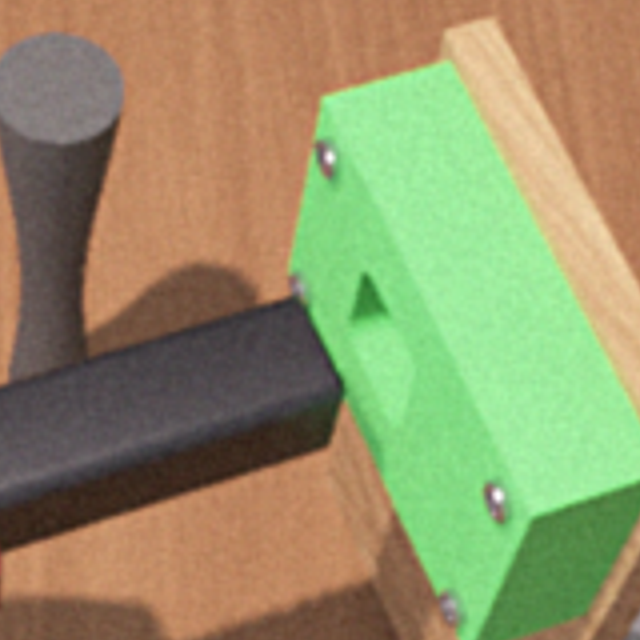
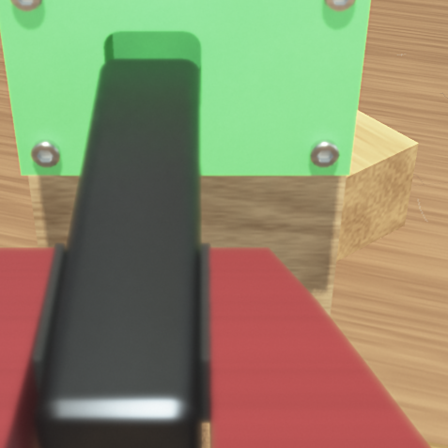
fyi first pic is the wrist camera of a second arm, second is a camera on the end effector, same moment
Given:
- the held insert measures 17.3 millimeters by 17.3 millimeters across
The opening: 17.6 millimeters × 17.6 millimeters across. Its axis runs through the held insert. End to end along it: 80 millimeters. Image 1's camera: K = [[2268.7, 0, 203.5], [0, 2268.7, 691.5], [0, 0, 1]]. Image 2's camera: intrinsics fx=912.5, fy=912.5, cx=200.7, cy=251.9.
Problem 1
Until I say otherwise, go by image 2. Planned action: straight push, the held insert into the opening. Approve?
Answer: Yes. It's lined up and straight, so guide it straight in.
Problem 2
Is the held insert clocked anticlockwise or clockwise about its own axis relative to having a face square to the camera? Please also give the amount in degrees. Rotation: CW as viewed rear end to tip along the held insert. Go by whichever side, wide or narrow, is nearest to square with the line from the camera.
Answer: 6.3° anticlockwise
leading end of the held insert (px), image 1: [317, 370]
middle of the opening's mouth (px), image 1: [380, 350]
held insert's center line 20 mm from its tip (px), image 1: [180, 413]
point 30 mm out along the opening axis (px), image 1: [175, 414]
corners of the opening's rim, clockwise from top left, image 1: [364, 261], [417, 370], [396, 435], [346, 331]
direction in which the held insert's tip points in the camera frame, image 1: [0.92, -0.32, 0.21]
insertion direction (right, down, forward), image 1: [0.92, -0.32, 0.21]
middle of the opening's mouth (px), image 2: [153, 76]
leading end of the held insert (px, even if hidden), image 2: [151, 101]
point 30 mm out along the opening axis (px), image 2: [145, 164]
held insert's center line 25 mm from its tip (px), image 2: [144, 180]
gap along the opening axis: 9 mm
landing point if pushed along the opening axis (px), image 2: [153, 76]
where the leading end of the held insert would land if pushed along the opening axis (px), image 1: [380, 350]
